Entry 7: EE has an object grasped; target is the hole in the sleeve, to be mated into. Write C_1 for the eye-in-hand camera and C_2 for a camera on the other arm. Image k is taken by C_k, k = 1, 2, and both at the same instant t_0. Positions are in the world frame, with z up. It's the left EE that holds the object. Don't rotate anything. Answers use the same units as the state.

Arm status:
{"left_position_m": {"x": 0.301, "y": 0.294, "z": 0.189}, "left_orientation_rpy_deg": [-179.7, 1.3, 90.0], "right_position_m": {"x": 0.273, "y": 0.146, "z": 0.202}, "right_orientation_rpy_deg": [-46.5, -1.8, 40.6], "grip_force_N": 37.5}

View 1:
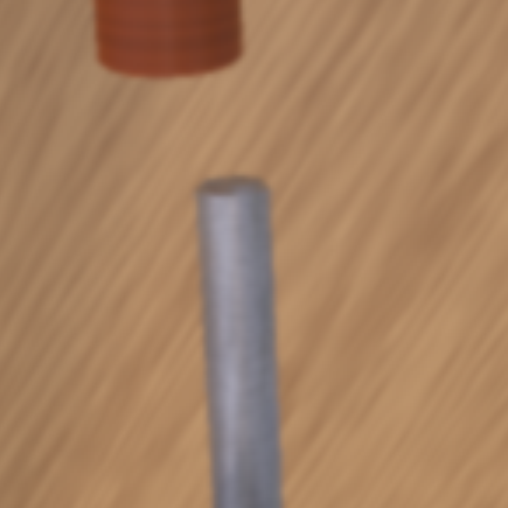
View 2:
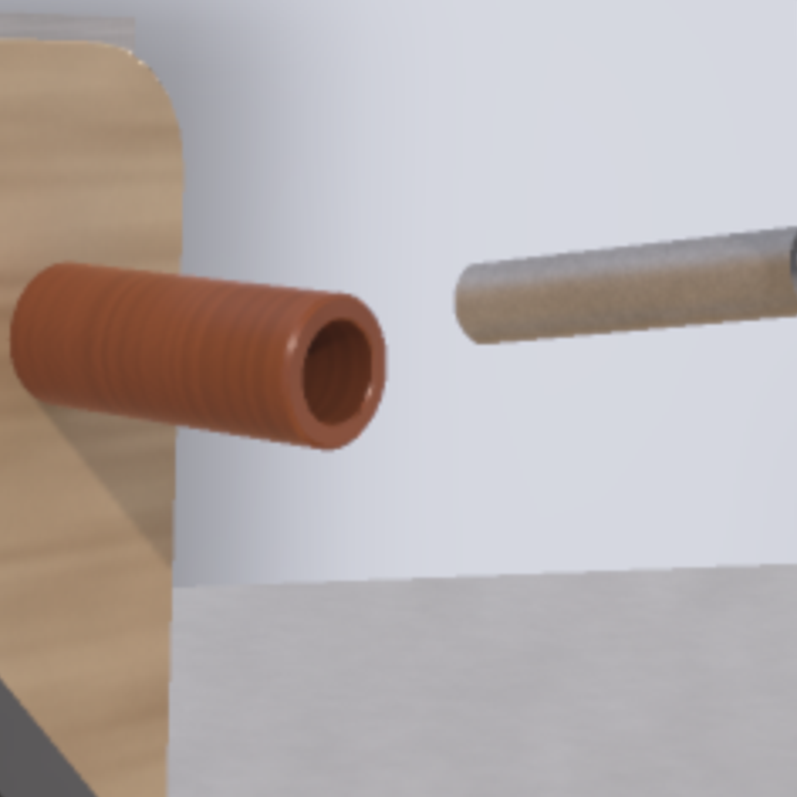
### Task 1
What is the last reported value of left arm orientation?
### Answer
[-179.7, 1.3, 90.0]
